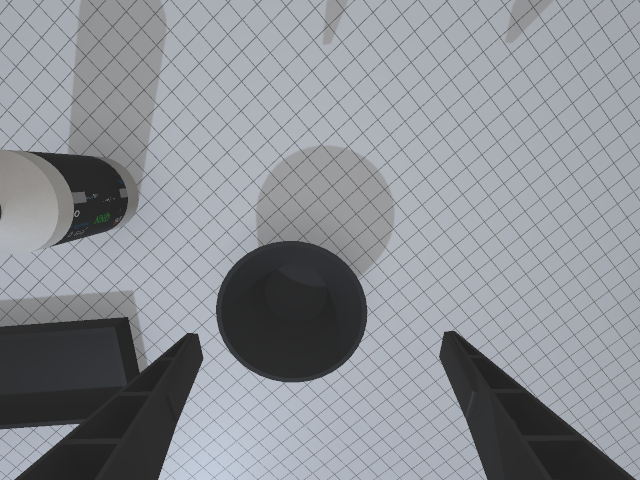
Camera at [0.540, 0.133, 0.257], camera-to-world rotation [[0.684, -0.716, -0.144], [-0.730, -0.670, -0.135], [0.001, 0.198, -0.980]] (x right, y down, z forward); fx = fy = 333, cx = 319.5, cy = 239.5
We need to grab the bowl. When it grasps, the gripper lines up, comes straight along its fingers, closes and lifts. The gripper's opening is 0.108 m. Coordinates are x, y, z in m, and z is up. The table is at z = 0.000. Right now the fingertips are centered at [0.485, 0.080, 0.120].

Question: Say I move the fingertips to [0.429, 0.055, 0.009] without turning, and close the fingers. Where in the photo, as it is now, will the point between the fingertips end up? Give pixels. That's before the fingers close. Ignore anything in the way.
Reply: [296, 342]

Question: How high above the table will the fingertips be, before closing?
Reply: 0.009 m

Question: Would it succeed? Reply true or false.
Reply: false
